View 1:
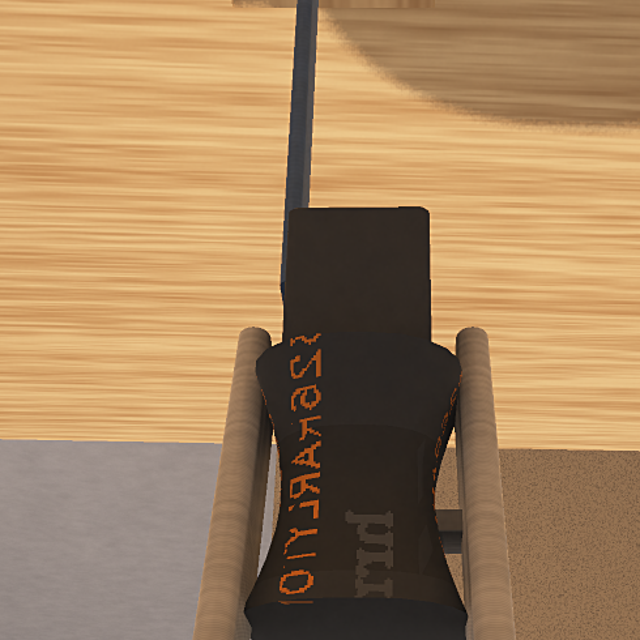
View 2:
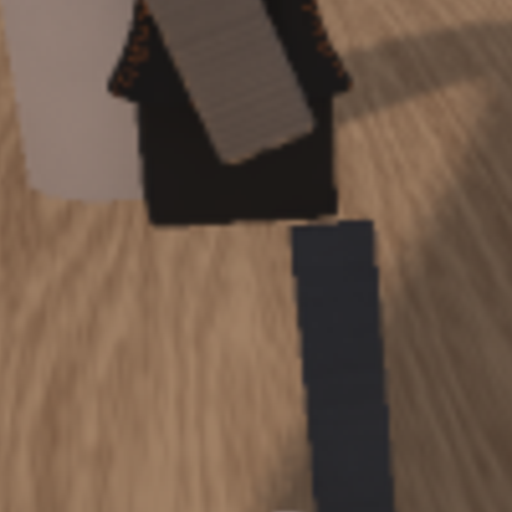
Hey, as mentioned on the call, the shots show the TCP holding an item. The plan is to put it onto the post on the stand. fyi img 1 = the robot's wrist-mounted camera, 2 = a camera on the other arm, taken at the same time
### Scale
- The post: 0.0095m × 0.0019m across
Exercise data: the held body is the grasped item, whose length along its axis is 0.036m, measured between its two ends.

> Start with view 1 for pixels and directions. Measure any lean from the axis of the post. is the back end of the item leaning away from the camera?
yes

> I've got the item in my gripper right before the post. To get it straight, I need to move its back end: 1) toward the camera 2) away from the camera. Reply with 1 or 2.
1

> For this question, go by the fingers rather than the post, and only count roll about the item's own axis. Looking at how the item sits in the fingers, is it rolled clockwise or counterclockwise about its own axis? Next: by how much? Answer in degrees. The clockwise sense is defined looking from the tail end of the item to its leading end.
counterclockwise, 1°

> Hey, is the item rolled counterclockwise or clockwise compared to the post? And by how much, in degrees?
counterclockwise, 1°

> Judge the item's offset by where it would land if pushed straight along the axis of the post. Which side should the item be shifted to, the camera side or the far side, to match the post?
The far side, 9.8 mm.

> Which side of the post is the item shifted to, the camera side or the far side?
The camera side, 9.8 mm.
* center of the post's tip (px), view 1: (292,304)
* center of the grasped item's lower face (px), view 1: (363,261)
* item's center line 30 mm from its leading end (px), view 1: (358,564)
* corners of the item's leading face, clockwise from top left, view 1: (287,205), (429,204), (427,309), (306,310)
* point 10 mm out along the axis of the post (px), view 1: (287,389)
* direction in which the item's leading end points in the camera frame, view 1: [0.00, -0.88, 0.47]
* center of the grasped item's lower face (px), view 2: (240,207)
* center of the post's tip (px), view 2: (331,224)
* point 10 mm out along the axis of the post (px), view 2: (324,137)
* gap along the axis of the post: 0.5 mm
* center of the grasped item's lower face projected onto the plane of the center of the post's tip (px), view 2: (240,212)
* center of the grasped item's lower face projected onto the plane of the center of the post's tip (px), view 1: (363,257)
